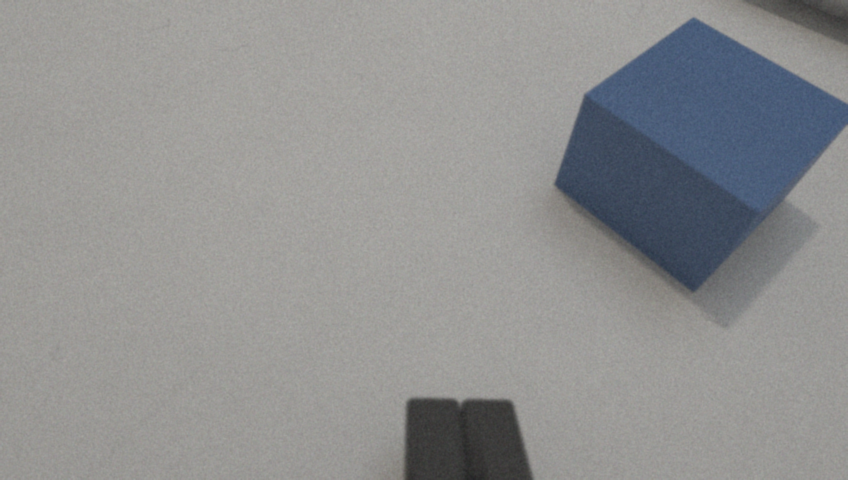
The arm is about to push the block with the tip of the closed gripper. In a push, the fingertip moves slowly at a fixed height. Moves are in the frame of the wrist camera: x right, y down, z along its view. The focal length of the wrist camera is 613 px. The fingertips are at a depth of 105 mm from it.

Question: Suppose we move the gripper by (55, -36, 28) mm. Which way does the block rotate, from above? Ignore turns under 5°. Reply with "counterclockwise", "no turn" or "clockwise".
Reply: counterclockwise
